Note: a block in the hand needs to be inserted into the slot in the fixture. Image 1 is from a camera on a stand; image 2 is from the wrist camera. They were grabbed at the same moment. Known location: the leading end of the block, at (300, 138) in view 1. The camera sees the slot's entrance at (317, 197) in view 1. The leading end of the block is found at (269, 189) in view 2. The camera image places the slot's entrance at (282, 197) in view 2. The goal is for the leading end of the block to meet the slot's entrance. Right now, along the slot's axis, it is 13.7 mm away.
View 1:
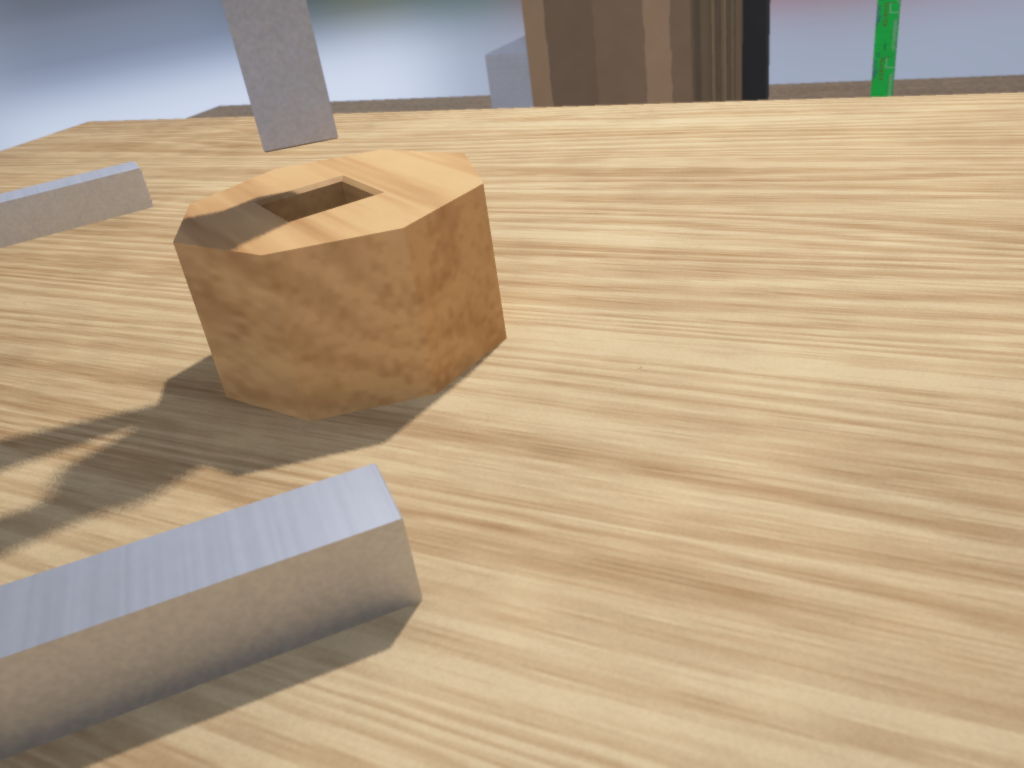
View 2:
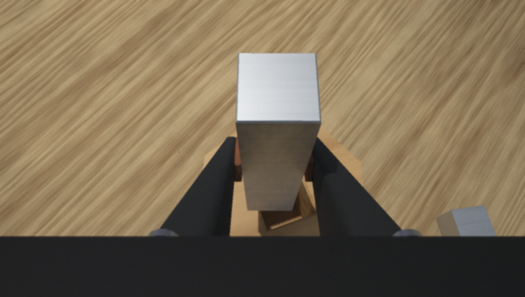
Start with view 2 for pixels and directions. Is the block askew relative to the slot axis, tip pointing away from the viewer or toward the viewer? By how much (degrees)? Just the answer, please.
0°
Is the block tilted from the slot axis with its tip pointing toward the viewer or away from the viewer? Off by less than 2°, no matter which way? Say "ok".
ok
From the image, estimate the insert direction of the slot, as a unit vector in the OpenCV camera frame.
[-0.01, 0.40, 0.92]
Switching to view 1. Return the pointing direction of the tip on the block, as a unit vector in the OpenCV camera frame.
[0.14, 0.86, 0.49]
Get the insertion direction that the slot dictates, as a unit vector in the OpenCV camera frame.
[0.13, 0.86, 0.49]
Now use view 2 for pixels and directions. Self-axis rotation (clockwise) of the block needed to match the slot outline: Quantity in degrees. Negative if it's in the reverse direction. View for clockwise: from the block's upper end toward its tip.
-20
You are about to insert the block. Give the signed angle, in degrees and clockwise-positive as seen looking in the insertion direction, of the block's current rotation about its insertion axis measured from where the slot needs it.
+20°
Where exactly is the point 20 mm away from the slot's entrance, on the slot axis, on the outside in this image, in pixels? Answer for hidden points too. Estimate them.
(285, 183)
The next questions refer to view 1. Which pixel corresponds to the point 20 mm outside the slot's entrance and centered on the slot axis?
(297, 117)
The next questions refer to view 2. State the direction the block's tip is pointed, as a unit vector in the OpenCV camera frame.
[-0.01, 0.40, 0.92]
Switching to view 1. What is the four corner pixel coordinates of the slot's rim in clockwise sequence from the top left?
(258, 201), (340, 177), (378, 192), (291, 219)
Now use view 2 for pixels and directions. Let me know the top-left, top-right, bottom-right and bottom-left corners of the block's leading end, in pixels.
(249, 170), (289, 170), (290, 209), (248, 209)
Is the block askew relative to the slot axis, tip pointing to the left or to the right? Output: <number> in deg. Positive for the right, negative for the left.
0
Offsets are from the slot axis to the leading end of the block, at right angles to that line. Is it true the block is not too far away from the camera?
Yes
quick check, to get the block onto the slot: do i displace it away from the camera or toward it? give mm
away from the camera, 1.6 mm
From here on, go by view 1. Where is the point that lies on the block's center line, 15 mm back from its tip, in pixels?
(284, 76)
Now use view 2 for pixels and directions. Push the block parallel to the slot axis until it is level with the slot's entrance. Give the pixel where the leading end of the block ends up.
(268, 198)
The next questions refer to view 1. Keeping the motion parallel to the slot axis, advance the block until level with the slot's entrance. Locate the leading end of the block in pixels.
(314, 190)
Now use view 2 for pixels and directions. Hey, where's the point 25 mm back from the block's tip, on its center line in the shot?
(271, 169)
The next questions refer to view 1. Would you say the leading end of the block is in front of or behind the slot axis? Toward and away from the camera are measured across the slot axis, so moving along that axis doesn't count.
behind
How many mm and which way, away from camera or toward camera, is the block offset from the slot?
6.3 mm away from the camera.
